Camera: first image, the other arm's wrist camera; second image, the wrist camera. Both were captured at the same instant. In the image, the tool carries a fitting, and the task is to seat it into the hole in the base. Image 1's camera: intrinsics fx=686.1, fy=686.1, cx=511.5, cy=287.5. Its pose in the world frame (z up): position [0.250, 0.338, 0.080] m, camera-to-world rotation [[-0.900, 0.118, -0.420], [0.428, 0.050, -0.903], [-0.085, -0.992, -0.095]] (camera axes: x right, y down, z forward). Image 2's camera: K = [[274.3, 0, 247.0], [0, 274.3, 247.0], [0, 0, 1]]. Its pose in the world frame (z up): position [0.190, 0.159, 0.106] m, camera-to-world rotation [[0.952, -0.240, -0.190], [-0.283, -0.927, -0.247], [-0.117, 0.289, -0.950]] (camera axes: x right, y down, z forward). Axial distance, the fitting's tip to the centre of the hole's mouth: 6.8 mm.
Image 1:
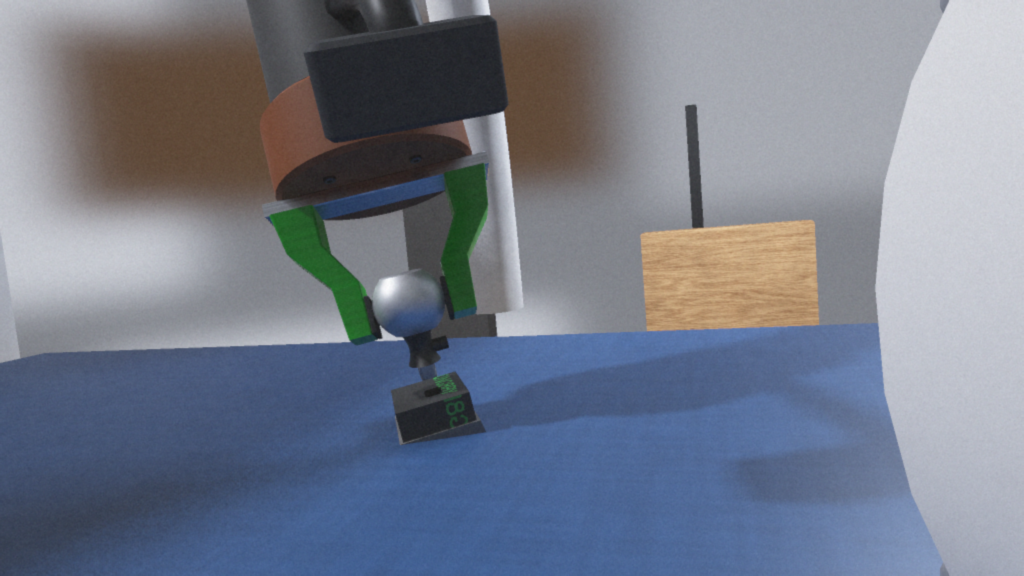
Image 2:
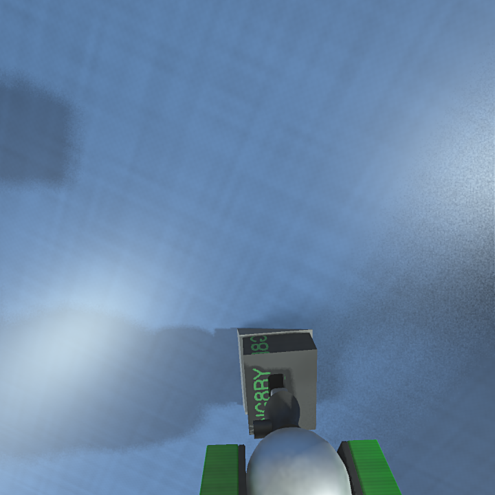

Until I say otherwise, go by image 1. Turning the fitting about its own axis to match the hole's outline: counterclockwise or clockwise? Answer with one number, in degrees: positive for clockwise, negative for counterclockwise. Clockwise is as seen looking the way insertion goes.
0

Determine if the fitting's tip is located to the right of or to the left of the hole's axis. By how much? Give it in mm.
0.0 mm
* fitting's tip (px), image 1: (428, 376)
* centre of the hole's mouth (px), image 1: (433, 391)
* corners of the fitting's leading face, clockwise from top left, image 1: (420, 375), (434, 371), (437, 376), (422, 381)
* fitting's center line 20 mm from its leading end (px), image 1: (416, 328)
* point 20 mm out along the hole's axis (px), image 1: (420, 345)
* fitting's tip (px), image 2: (279, 399)
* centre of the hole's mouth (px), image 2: (276, 386)
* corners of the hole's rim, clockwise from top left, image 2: (267, 374), (285, 373), (285, 397), (268, 398)
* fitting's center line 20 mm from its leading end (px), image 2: (289, 451)
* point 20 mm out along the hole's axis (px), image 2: (285, 431)
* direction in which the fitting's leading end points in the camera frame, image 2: [-0.04, -0.28, 0.96]
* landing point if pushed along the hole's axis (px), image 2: (276, 386)
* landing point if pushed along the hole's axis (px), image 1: (433, 392)
